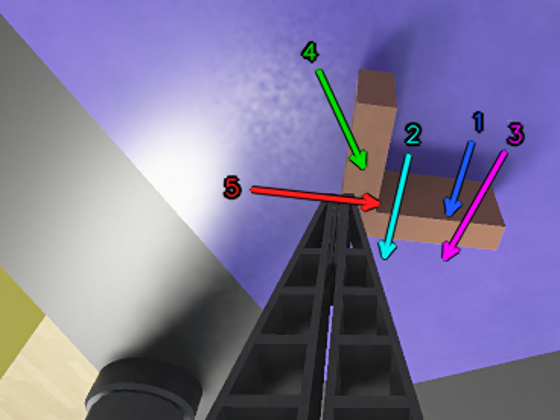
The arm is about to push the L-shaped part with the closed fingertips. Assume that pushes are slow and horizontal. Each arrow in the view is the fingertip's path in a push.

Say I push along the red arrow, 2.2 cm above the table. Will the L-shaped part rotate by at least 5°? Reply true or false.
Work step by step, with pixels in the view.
The push goes from (252, 189) to (376, 203).
In the view, it goes mostly right.
The center of mass is at (397, 180). Projected to the push's height, it's at (397, 186).
The push's line passes below the center of mass.
Pushing right, below the center of mass, turns it counterclockwise.
Answer: true
